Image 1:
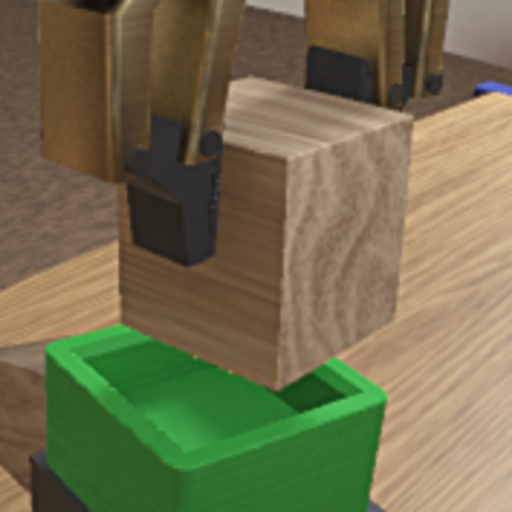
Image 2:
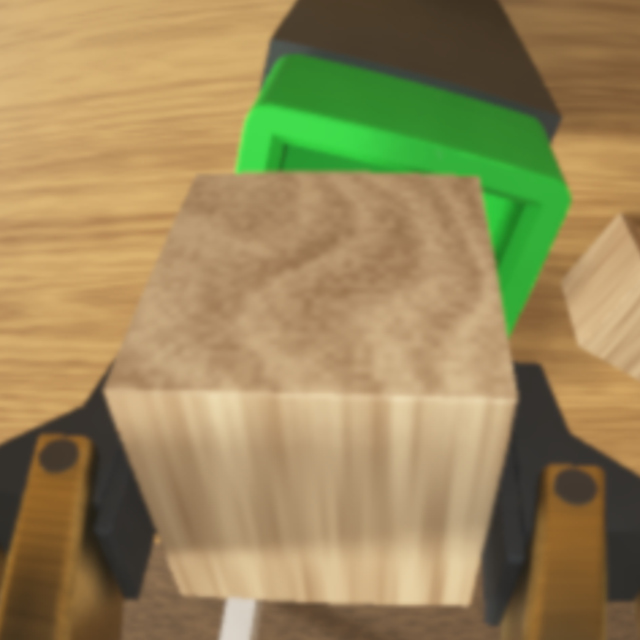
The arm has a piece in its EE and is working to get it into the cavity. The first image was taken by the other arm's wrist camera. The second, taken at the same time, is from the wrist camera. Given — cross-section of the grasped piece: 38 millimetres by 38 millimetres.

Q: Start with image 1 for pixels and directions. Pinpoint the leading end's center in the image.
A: (259, 323)

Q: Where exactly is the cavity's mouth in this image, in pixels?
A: (213, 369)

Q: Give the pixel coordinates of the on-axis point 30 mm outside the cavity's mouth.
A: (224, 229)

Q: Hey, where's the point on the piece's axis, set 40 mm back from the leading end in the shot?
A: (266, 123)

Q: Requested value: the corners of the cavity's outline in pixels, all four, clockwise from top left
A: (80, 350), (234, 309), (350, 389), (187, 444)

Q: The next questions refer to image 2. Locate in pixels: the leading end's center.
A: (338, 284)

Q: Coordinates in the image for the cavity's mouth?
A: (375, 279)

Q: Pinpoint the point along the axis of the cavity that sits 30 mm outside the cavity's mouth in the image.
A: (367, 403)

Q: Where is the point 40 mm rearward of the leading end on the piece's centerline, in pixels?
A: (316, 503)

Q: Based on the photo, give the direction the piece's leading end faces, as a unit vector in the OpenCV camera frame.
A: [0.02, -0.73, 0.68]

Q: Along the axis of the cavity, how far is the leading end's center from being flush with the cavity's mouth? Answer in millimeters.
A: 11.0 mm

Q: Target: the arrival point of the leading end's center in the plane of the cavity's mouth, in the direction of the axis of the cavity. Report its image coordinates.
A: (343, 246)

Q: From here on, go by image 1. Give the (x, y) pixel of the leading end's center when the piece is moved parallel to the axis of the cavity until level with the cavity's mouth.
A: (254, 372)

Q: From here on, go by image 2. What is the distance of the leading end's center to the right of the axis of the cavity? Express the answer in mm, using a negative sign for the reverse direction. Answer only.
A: -5.7

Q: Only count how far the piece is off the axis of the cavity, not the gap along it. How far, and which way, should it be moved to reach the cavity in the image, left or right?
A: 5.7 mm right

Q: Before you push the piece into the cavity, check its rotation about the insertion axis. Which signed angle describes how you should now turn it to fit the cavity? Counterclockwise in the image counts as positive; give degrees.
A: -14°

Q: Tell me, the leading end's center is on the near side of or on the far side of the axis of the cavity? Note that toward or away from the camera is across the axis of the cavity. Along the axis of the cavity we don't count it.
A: Near side

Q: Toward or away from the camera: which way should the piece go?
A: Away from the camera

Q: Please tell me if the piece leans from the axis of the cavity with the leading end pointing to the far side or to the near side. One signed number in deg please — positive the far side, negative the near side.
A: -3

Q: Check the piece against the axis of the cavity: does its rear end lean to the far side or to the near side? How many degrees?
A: Far side, 3°

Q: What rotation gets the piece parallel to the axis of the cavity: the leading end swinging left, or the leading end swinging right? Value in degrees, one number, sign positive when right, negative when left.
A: 1
